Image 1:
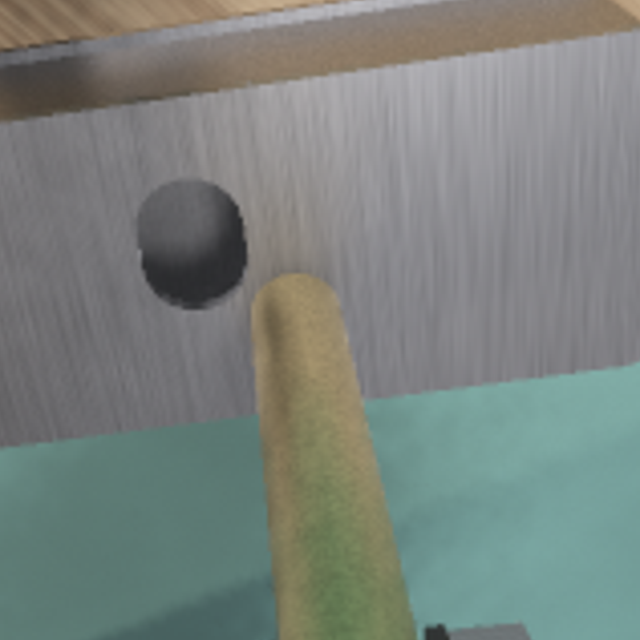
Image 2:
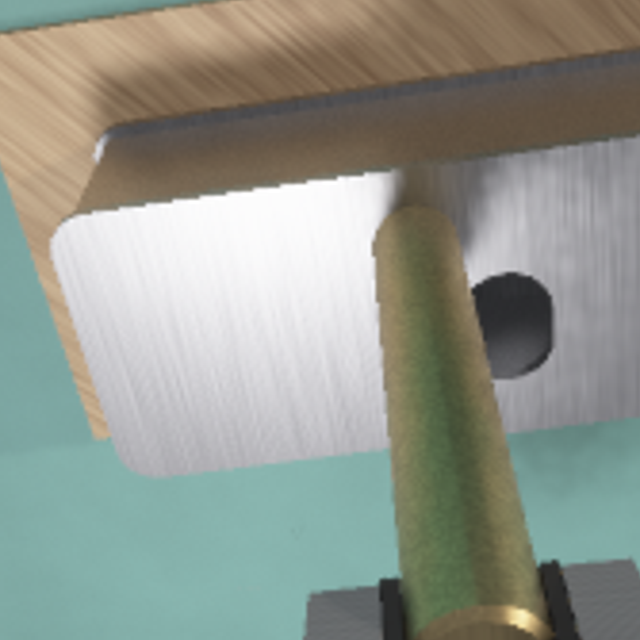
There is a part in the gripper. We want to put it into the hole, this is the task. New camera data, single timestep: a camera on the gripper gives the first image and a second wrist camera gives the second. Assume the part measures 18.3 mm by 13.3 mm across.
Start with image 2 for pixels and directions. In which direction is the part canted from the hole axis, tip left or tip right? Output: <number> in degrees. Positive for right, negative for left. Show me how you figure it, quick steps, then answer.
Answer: Tip at (416, 257)
50 mm back along its center line: (448, 454)
If it were straight, that would be at (448, 454)
The difference has a component of 0.0 px left
At about 8.66 px/mm, that's 0.0 / 8.66 = 0.0 mm
Its tail end leans asin(0.0 / 50) = 0° that way
So: 0

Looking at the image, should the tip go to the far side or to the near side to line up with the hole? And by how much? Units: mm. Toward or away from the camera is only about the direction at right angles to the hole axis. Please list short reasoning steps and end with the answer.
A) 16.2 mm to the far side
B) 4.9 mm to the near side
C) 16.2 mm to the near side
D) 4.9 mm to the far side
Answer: Image 2: tip at (416, 257), hole at (507, 328)
Image 1: tip at (296, 326), hole at (192, 246)
Let g be the gap along the axis, d the offset away from image 2's camera, and s the offset to the right in image 2
s ≈ -11.4 mm
In image 2 it looks -14.3 mm out along the axis: 0.53 g + 0.85 d + 0.05 s = -14.3
In image 1 it looks 11.5 mm out along the axis: 0.4 g - 0.88 d + 0.24 s = 11.5
Solving: g = 0.0 mm, d = -16.2 mm
So: A

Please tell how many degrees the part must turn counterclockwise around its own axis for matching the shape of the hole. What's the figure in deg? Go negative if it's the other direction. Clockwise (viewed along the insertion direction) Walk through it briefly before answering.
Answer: Across its tip, its midline runs from (380, 262) to (453, 253)
Matched to the hole, that would run from (380, 262) to (453, 252)
So it's rolled about 1° clockwise
So: 1
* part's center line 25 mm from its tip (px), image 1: (310, 417)
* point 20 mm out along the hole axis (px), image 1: (192, 311)
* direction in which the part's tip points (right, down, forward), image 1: [-0.03, -0.56, 0.83]
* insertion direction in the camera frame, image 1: [-0.03, -0.56, 0.83]
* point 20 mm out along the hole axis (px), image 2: (526, 397)
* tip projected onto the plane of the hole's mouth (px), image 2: (416, 257)
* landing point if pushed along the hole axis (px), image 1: (296, 326)
